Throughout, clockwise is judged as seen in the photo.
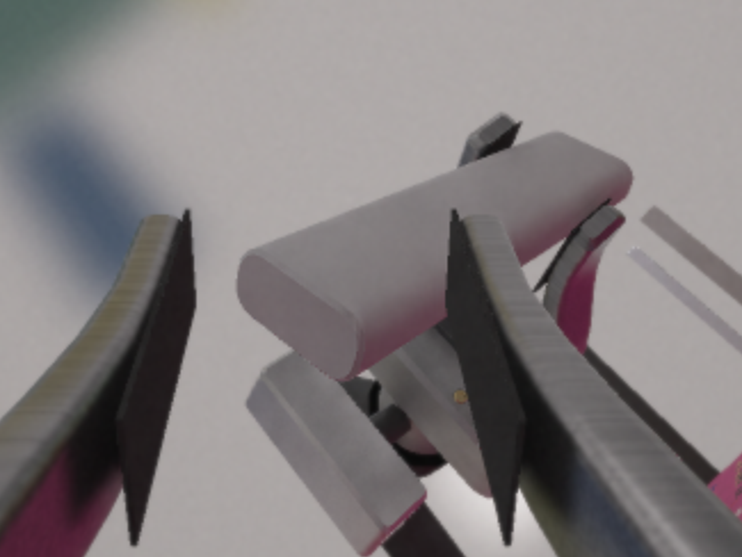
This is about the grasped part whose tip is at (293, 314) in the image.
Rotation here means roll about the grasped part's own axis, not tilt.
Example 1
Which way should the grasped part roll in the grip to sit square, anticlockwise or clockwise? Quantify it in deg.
16° clockwise
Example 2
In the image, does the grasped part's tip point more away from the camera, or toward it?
toward
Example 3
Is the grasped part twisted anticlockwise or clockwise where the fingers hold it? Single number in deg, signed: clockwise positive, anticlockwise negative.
-16
